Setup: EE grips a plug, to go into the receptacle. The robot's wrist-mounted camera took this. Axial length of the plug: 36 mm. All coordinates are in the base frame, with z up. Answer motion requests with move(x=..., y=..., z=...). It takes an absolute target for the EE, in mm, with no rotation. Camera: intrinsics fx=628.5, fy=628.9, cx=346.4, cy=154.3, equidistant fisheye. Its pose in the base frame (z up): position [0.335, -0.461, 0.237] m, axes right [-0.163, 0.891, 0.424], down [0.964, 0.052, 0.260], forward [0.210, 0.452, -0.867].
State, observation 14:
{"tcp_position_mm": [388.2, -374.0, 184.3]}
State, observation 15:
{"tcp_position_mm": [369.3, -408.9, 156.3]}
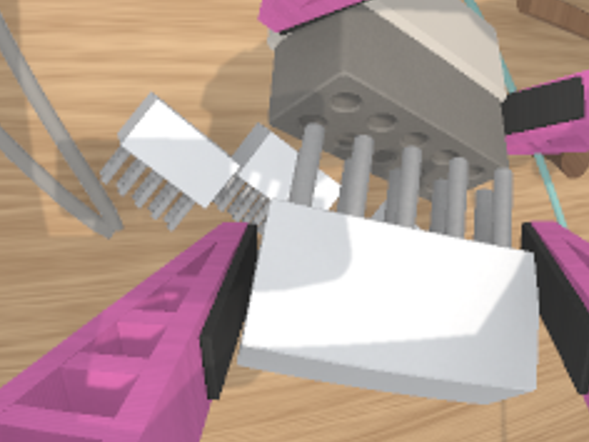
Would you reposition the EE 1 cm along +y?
move(x=369.3, y=-398.9, z=156.3)
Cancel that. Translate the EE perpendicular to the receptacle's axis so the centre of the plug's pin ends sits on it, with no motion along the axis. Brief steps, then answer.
Now at [369.3, -408.9, 156.3]
Move by [2.2, 0.4, -2.2]
x: 369.3 + 2.2 = 371.5
y: -408.9 + 0.4 = -408.5
z: 156.3 - 2.2 = 154.1
So: move(x=371.5, y=-408.5, z=154.1)
